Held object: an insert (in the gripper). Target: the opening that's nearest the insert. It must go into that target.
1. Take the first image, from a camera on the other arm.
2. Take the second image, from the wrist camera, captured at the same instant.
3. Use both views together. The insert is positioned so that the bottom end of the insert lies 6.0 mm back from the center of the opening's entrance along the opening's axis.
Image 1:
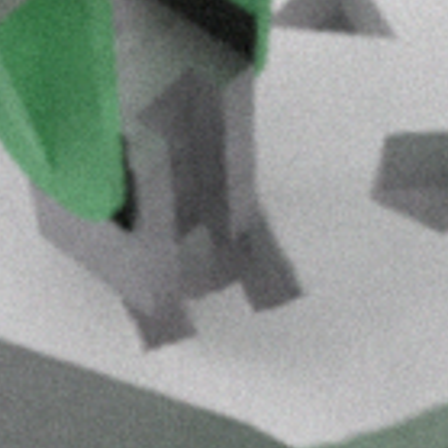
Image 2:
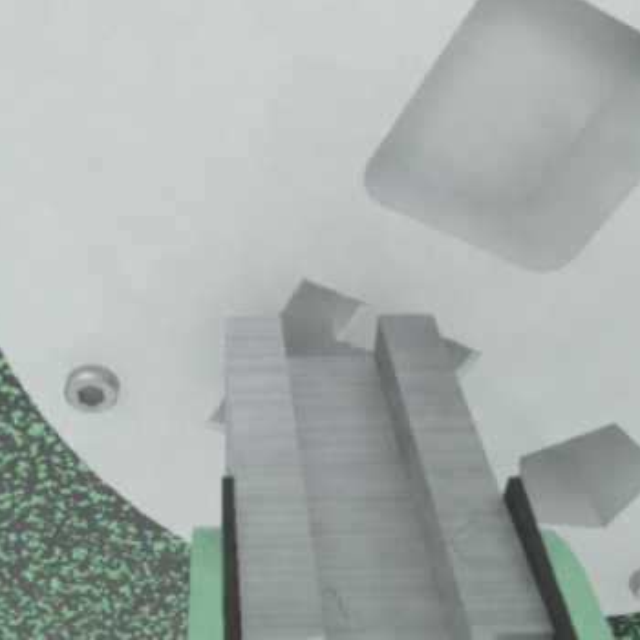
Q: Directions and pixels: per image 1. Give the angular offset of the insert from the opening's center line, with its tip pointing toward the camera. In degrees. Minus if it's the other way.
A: -1.6
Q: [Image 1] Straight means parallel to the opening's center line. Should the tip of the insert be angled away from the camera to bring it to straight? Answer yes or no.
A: no
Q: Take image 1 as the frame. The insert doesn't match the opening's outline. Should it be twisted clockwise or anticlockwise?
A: clockwise
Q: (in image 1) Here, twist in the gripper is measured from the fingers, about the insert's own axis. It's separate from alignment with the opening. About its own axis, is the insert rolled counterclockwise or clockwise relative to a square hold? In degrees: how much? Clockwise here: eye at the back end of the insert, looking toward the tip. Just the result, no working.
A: 0.0°
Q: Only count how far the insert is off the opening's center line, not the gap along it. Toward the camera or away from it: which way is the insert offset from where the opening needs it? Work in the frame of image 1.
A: Away
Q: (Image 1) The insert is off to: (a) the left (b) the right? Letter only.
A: a
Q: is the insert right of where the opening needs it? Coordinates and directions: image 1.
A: no
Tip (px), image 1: [148, 227]
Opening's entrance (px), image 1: [196, 257]
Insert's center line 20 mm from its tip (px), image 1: [138, 139]
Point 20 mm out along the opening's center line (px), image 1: [188, 170]
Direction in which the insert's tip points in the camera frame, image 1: [-0.02, 0.46, 0.89]
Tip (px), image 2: [322, 391]
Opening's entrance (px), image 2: [340, 389]
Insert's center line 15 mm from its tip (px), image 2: [344, 508]
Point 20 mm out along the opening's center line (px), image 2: [375, 534]
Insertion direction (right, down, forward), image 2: [-0.04, -0.49, 0.87]
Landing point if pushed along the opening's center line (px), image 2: [314, 354]
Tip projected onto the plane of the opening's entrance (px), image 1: [151, 252]
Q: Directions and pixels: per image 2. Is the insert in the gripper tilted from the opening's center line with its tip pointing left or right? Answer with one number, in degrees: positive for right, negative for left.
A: 1.1
